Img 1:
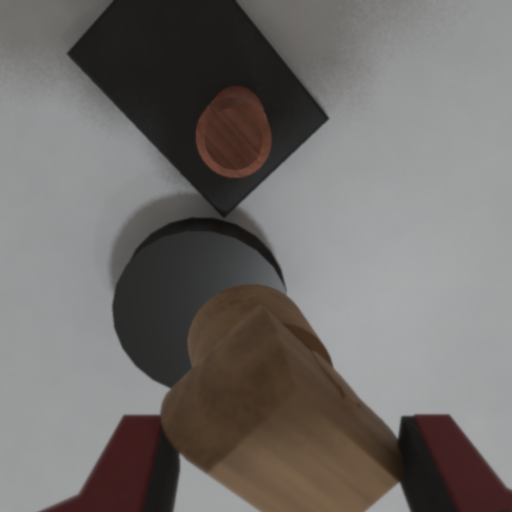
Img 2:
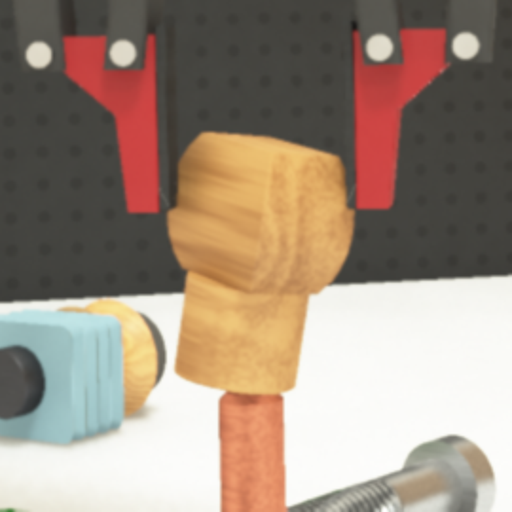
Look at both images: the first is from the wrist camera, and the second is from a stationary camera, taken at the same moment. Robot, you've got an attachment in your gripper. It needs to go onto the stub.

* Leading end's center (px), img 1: (248, 340)
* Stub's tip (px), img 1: (233, 139)
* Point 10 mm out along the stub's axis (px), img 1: (232, 147)
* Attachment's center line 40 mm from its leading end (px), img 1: (302, 465)
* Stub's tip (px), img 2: (250, 390)
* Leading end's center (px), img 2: (234, 378)
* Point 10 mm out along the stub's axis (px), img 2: (249, 340)
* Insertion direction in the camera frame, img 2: [0.02, 1.00, 0.00]
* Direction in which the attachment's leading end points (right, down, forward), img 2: [-0.15, 0.99, 0.03]
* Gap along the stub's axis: 8.7 mm
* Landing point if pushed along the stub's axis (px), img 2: (235, 426)
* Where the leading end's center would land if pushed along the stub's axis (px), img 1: (248, 323)

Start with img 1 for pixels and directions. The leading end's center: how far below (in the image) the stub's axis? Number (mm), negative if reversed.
34.2

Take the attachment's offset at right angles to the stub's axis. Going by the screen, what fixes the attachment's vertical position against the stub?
Bring it higher

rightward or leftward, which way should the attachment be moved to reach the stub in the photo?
leftward

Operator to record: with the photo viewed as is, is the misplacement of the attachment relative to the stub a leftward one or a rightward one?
Rightward

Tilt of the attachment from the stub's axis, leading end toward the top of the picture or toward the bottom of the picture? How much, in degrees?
Up, 1.2°

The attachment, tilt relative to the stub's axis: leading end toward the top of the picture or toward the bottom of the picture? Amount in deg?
Up, 1.2°
